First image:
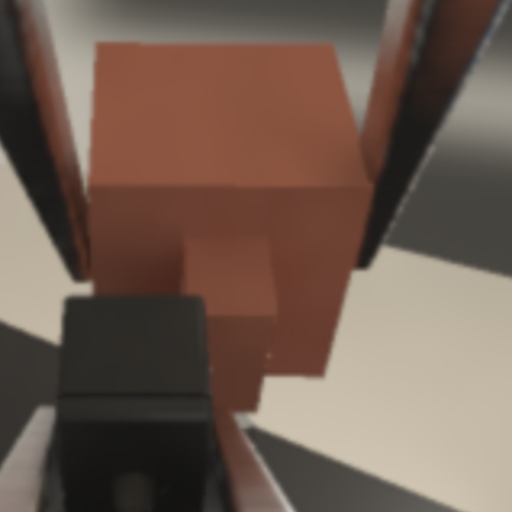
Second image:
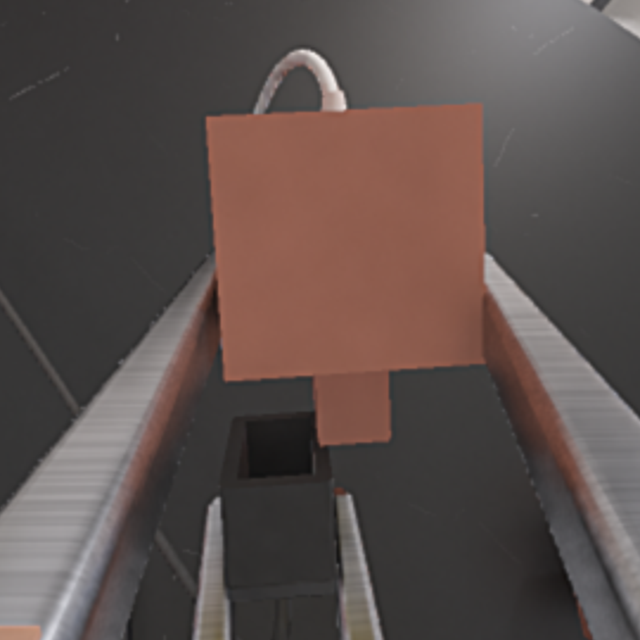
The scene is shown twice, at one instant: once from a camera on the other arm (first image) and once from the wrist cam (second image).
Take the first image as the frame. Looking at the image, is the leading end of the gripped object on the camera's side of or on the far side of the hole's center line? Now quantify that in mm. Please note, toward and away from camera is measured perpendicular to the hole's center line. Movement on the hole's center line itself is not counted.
far side, 6 mm
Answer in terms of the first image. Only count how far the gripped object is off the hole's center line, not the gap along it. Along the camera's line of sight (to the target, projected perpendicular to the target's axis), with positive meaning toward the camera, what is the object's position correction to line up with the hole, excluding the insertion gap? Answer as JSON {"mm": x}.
{"mm": 6}
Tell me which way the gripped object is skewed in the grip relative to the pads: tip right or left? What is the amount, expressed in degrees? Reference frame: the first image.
right, 1.2°
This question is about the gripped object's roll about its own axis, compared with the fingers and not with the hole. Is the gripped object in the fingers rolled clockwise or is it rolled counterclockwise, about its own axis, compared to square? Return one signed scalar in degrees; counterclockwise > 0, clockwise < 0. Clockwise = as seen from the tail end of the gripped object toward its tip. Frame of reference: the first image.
+5.2
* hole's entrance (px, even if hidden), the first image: (133, 368)
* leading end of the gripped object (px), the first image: (226, 367)
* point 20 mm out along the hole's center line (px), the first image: (133, 297)
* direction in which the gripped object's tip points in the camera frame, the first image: [0.00, 0.76, -0.65]
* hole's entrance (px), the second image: (277, 445)
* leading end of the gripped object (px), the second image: (348, 417)
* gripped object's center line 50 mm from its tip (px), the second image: (339, 226)
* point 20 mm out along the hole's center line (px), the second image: (272, 368)
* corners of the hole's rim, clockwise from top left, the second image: (245, 421), (310, 416), (315, 474), (236, 479)
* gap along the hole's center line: 4 mm
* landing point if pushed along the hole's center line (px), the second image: (349, 432)
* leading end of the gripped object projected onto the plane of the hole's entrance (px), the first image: (227, 382)
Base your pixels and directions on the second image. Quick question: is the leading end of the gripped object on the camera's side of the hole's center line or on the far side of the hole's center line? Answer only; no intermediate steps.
far side
